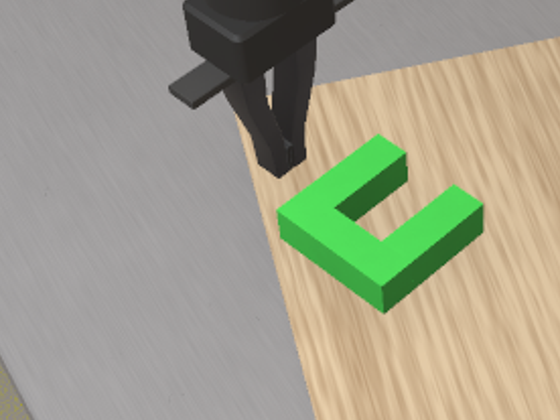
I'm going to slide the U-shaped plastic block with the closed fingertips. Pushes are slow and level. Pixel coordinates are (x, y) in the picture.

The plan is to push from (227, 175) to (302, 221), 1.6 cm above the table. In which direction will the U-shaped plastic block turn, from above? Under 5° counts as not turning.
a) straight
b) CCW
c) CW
b

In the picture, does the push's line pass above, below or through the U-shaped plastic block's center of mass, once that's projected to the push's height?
Below it

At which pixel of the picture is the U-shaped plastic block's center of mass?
(374, 226)
